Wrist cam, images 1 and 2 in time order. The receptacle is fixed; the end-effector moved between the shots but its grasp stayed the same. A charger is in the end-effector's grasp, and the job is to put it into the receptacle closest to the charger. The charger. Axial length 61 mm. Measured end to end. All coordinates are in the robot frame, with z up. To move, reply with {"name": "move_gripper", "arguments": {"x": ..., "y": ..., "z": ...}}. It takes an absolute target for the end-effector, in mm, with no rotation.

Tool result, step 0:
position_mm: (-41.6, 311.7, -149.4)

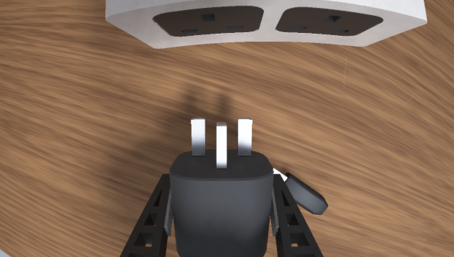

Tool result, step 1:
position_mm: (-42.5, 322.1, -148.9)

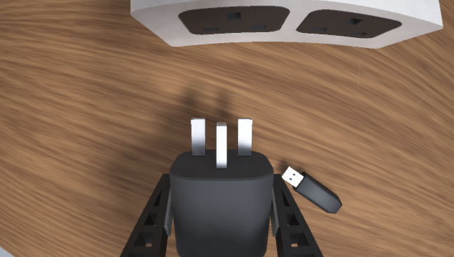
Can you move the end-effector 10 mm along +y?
{"name": "move_gripper", "arguments": {"x": -42.5, "y": 332.1, "z": -148.9}}
